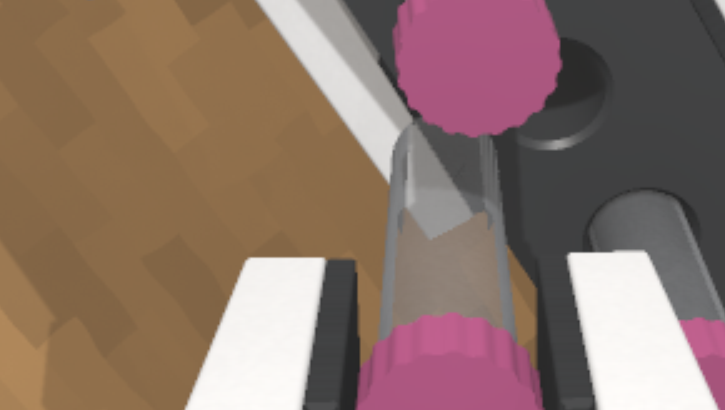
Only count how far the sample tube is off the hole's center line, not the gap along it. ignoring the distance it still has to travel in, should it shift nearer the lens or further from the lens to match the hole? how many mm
nearer the lens, 2.3 mm

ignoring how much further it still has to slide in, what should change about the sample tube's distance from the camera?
make it closer

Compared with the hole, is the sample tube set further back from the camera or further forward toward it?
Further back

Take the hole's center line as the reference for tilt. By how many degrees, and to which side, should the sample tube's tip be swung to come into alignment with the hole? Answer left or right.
2 degrees, left

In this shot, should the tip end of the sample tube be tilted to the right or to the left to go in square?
It should be tilted to the left.

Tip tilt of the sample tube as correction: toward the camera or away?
As correction, the tip should be tilted 9° toward the camera.

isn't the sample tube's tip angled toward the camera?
no

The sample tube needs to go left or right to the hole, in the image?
Right

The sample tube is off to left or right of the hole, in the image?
Left

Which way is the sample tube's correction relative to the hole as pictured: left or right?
Right
